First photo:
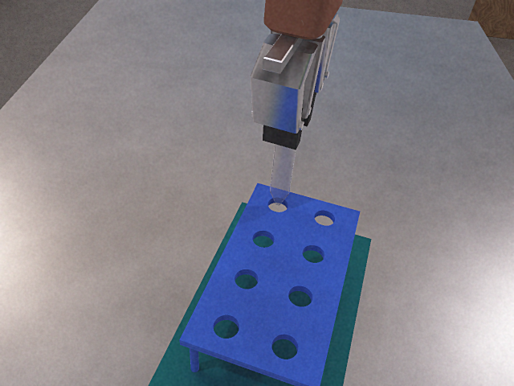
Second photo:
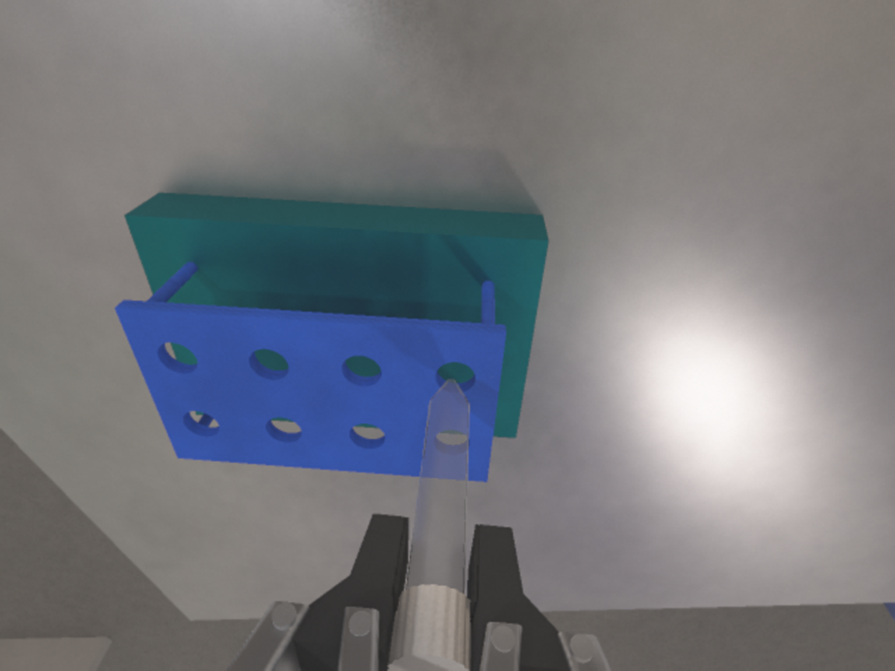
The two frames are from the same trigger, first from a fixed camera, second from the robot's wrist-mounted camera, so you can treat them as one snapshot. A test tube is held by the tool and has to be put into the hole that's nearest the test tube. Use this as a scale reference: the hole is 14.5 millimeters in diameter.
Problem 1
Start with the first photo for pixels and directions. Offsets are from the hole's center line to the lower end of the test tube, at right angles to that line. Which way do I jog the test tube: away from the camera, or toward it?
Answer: away
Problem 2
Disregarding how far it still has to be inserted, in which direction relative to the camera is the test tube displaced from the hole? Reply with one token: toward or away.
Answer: toward
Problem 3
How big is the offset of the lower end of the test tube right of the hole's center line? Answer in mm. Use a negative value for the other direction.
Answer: -0.1
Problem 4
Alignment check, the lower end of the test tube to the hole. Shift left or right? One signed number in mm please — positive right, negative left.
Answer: 0.1
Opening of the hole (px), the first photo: x=278, y=204
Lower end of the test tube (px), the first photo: x=277, y=203
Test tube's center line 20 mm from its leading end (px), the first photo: x=280, y=182
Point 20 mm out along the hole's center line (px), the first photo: x=281, y=184
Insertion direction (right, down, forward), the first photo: [-0.07, 0.72, 0.69]
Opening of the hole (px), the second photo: x=455, y=377
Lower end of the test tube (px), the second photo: x=451, y=382
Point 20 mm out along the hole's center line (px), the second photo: x=452, y=417
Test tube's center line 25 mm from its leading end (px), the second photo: x=447, y=434
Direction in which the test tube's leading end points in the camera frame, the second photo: [0.06, -0.57, 0.82]
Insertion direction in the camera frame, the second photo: [0.07, -0.58, 0.81]
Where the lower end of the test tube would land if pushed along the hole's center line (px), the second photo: x=451, y=377
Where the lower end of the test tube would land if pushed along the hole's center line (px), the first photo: x=277, y=206
